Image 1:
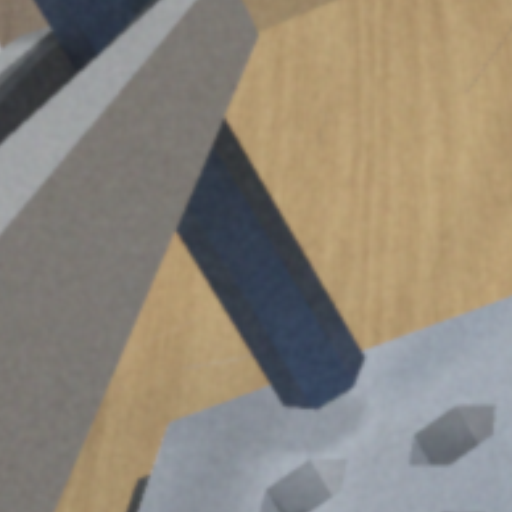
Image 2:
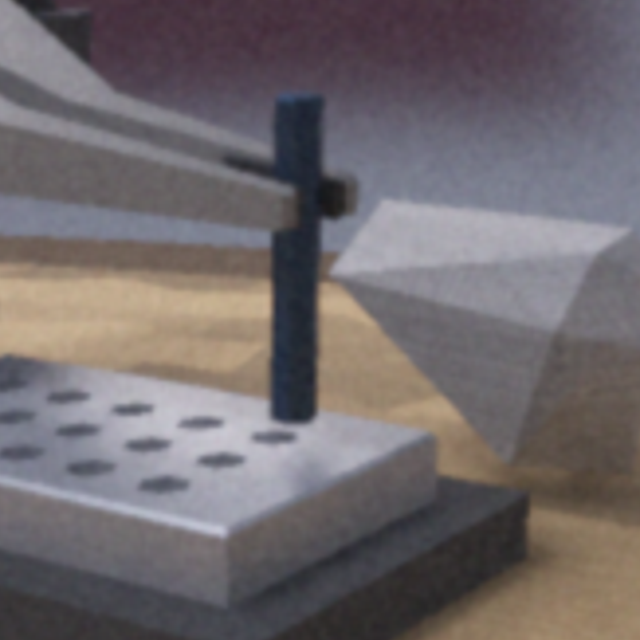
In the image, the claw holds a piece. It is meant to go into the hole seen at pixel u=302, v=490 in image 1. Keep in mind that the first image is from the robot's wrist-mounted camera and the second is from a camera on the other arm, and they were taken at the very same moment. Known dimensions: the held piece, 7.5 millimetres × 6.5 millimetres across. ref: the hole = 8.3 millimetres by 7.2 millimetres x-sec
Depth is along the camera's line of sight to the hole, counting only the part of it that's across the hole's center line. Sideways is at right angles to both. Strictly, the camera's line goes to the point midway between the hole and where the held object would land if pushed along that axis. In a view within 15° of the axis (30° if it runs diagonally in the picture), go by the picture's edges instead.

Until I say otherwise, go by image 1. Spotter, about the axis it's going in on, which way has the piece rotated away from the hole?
Clockwise
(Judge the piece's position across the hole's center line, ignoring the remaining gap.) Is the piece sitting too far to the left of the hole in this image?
No
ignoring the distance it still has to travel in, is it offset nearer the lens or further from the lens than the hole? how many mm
further from the lens, 4.5 mm
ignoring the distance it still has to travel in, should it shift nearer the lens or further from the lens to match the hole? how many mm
nearer the lens, 4.5 mm
